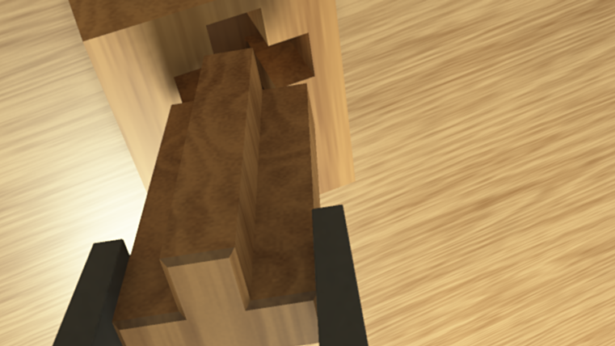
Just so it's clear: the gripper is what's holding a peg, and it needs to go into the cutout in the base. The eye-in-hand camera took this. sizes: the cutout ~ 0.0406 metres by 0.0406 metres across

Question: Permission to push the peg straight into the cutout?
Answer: Not yet. Swing the peg's back end 14.9° right and 17.1° away from the camera, pivoting on its leading end. Move the peg 6 mm right and 1 mm toward the camera. Then slide it straight in.
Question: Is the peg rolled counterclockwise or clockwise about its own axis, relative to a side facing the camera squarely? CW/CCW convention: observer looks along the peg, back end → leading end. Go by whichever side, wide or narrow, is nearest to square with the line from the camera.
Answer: counterclockwise
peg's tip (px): [244, 112]
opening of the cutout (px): [247, 76]
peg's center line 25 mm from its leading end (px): [239, 158]
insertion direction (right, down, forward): [-0.40, -0.66, 0.63]
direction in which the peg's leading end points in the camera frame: [-0.07, -0.58, 0.81]
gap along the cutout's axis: 12 mm
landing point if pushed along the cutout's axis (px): [231, 89]
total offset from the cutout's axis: 6 mm
